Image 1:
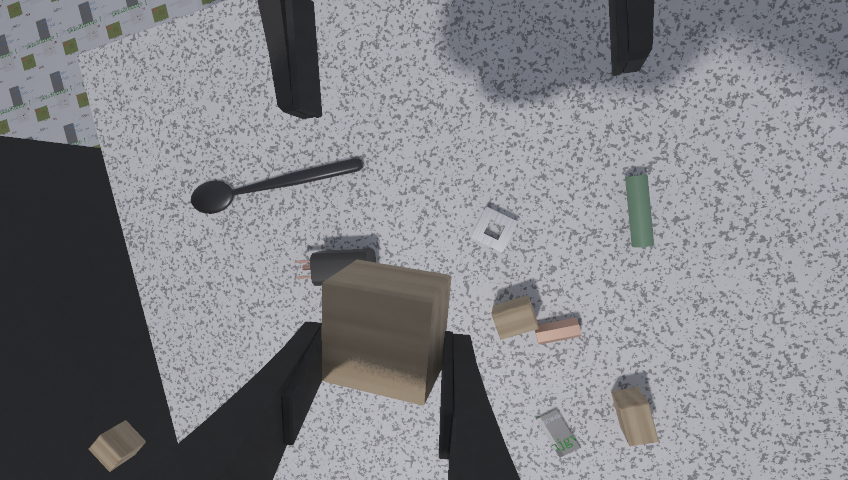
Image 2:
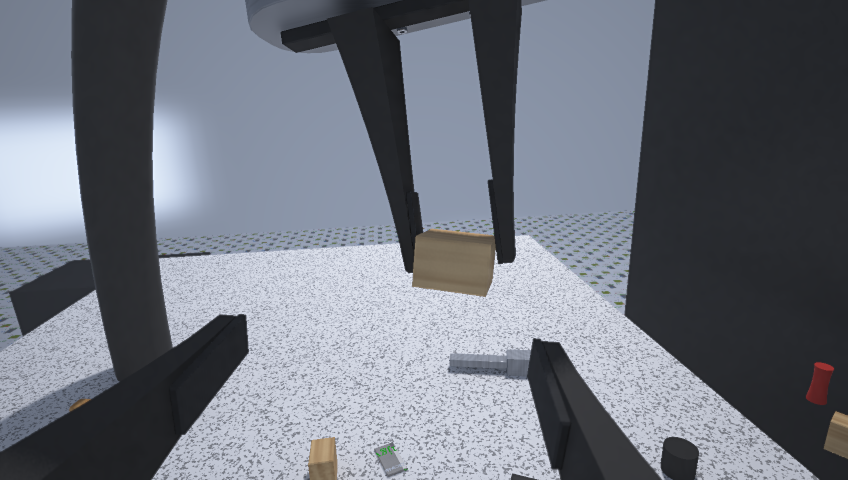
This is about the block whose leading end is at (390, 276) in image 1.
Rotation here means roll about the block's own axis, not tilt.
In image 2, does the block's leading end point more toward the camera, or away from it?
Toward

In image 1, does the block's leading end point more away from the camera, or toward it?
Toward

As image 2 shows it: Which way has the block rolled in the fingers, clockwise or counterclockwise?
Clockwise
